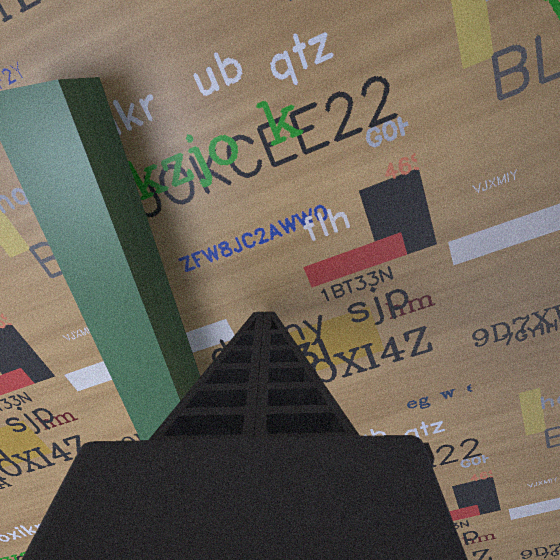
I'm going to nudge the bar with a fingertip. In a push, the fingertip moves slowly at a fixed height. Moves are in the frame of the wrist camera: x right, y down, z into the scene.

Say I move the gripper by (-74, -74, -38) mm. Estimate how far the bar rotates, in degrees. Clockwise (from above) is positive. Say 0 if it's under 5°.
-16
